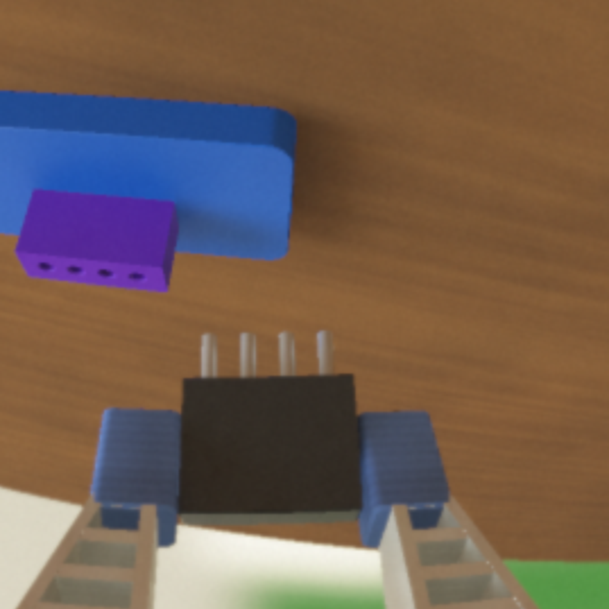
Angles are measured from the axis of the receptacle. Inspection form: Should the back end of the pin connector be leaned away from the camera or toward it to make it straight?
The back end should be leaned 6° away from the camera.
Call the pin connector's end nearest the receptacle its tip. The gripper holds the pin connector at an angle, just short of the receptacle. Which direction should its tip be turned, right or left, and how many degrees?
Right, 6 degrees
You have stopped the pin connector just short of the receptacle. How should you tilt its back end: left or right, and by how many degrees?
Left, 6°
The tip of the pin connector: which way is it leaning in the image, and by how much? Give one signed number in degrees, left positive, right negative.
6°
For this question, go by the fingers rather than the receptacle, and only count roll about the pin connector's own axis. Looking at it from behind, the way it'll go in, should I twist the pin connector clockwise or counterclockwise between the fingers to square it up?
clockwise
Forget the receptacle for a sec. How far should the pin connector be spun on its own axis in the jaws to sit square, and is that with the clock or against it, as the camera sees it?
5 degrees with the clock
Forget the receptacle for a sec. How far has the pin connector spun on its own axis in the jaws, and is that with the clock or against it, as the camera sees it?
5 degrees against the clock
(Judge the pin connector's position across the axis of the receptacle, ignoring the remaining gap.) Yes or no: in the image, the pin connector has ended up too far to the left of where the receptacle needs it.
No
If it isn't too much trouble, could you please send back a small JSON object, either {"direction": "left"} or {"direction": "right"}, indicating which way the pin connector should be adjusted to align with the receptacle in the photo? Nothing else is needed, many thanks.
{"direction": "left"}
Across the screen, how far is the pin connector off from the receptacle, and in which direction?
27 mm to the right
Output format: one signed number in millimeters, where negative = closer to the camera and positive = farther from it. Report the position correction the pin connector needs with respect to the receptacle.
17
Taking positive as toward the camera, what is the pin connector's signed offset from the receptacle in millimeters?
+17 mm
